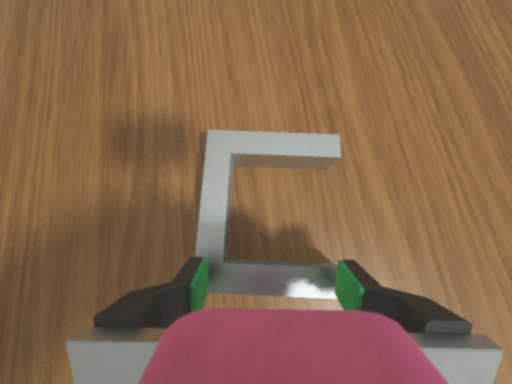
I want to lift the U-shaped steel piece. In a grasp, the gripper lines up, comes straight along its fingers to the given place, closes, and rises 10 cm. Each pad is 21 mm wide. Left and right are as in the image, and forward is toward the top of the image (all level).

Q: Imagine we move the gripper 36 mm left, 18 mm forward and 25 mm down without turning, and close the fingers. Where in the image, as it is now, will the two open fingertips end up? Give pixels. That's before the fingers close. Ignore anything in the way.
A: (165, 239) and (267, 241)

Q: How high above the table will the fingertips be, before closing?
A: 11 mm

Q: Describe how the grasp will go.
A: A finger hits the U-shaped steel piece on the way in.
